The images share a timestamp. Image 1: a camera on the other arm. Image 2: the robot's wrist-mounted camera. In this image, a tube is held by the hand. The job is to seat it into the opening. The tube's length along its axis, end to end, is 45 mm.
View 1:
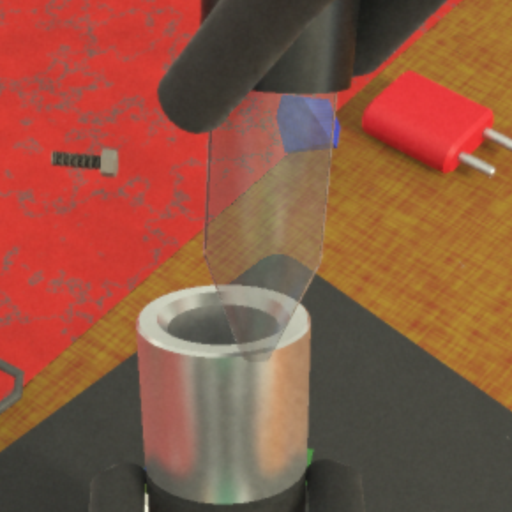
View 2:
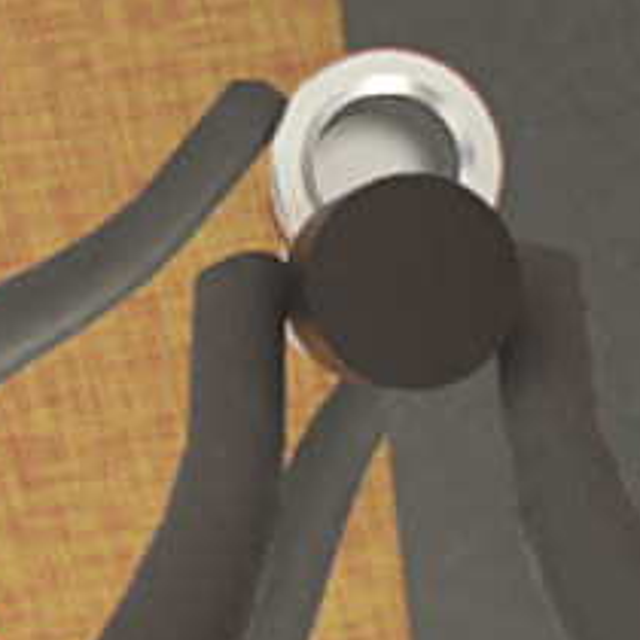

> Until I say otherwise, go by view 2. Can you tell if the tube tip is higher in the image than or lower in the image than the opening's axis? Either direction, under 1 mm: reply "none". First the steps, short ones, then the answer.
Leading end at [327, 295], opening at [388, 164]
Gap along the axis ≈ 0.7 mm
Pushed straight in, it lands at [327, 295]
Its miss has a component of 131.6 px toward the bottom of the picture
Scale that way ≈ 10.59 px/mm
Offset = 131.6 / 10.59 = 12.4 mm
=> Lower
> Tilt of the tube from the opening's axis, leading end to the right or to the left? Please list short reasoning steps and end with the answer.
Leading end at [327, 295]
30 mm back along its center line: [380, 287]
If it were straight, that would be at [343, 289]
The difference has a component of 36.9 px to the right
At about 12.63 px/mm, that's 36.9 / 12.63 = 2.9 mm
Its tail end leans asin(2.9 / 30) = 6° that way, so its leading end points to the left
=> Left
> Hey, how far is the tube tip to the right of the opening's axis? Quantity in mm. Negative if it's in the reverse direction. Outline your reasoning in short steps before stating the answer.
Leading end at [327, 295], opening at [388, 164]
Gap along the axis ≈ 0.7 mm
Pushed straight in, it lands at [327, 295]
Its miss has a component of 60.9 px to the left
Scale that way ≈ 10.57 px/mm
Offset = 60.9 / 10.57 = 5.8 mm
=> -5.8
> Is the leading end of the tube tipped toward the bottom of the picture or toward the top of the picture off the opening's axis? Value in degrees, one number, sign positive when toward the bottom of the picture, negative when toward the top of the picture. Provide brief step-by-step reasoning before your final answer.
Leading end at [327, 295]
30 mm back along its center line: [380, 287]
If it were straight, that would be at [343, 289]
The difference has a component of 2.9 px toward the top of the picture
At about 12.65 px/mm, that's 2.9 / 12.65 = 0.2 mm
Its tail end leans asin(0.2 / 30) = 0° that way
=> 0
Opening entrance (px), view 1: [223, 316]
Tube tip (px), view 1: [255, 356]
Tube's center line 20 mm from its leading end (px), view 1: [267, 180]
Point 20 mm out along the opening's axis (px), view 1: [220, 155]
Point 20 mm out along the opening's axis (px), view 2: [405, 145]
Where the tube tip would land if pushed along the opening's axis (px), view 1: [255, 362]
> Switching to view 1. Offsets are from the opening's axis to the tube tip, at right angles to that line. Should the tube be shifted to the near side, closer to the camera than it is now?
No
